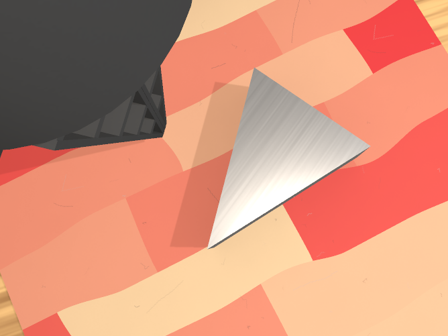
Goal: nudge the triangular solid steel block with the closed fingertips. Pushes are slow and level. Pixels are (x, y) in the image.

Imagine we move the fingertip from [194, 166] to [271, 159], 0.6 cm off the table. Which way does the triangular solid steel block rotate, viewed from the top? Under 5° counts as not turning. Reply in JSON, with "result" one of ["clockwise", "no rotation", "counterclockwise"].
{"result": "no rotation"}
